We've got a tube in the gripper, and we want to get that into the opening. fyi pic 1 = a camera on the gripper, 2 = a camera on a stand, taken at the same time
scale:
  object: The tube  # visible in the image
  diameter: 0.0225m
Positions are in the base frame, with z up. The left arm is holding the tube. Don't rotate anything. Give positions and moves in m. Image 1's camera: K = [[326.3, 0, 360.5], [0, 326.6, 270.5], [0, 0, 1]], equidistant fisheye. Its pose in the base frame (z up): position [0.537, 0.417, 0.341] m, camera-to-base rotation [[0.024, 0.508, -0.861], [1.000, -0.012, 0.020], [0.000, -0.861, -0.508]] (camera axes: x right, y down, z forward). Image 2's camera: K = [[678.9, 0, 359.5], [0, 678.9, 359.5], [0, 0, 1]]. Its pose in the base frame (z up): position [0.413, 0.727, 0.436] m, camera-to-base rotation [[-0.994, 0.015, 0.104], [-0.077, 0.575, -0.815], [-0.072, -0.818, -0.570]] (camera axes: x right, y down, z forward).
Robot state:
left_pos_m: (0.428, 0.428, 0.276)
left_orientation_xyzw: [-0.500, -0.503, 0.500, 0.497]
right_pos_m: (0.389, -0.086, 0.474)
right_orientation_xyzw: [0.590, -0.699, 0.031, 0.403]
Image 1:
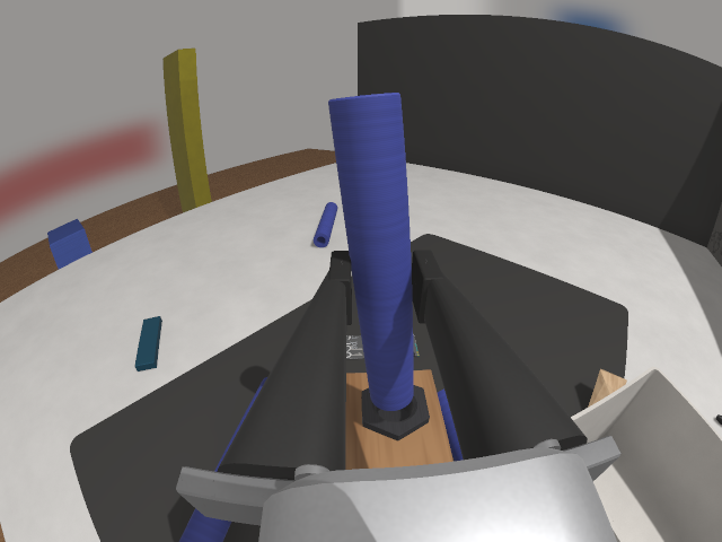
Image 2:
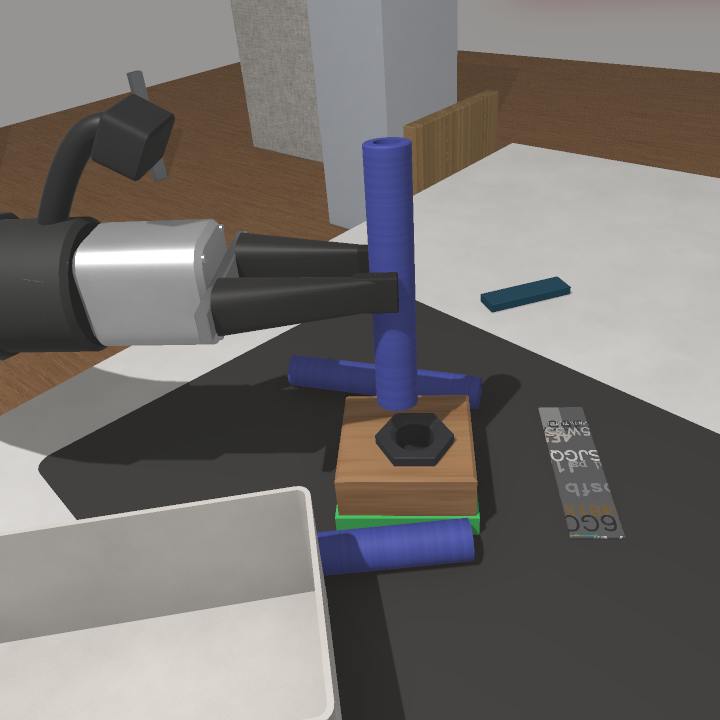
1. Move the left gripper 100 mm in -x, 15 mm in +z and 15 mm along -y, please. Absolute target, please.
(0.328, 0.413, 0.291)
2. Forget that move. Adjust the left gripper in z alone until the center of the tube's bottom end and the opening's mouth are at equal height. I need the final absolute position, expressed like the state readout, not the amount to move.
(0.428, 0.428, 0.255)
